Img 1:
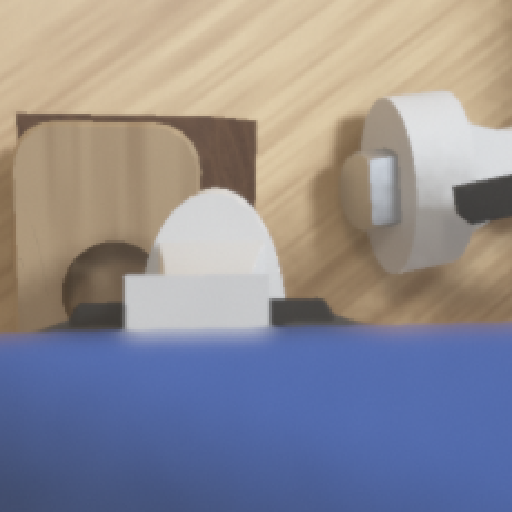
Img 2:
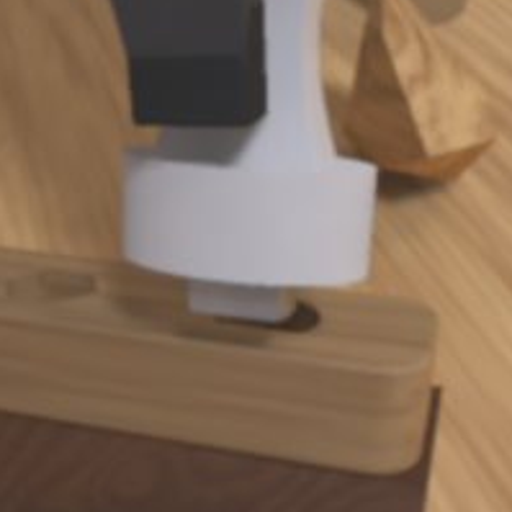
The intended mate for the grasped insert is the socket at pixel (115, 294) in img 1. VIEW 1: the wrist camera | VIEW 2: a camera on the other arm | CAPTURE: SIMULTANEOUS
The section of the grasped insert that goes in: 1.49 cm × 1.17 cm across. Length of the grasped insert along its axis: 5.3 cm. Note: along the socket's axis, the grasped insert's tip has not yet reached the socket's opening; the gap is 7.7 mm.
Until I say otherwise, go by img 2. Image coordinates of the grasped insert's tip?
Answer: [241, 307]
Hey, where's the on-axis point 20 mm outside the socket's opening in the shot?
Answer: [271, 192]
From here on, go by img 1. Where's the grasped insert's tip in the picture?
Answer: [219, 299]
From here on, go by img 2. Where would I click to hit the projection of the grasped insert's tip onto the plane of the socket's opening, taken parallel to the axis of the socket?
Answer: [240, 357]
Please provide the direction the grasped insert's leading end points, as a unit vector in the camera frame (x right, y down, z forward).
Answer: [-0.05, 0.95, 0.31]
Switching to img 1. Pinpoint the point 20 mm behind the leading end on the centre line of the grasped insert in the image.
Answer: [213, 322]
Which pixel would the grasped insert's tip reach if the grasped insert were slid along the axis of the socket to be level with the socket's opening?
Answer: [217, 292]
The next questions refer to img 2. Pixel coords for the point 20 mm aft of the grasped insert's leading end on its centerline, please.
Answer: [246, 161]
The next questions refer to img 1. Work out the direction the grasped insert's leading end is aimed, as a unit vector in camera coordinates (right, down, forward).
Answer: [0.03, -0.23, 0.97]
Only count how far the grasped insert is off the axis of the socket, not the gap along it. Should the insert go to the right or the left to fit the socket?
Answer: It should go to the left.
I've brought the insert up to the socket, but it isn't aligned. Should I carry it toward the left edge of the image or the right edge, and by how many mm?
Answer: The left edge, 16 mm
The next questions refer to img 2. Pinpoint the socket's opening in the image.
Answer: [267, 315]
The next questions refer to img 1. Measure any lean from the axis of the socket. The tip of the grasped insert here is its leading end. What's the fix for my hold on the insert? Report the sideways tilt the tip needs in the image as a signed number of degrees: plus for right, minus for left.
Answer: -3°
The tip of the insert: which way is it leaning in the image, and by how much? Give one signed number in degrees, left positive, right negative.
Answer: -3°
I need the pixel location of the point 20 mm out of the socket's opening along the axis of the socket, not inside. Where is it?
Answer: [103, 315]
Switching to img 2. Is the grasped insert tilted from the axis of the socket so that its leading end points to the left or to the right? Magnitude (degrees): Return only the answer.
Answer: Left, 1 degree
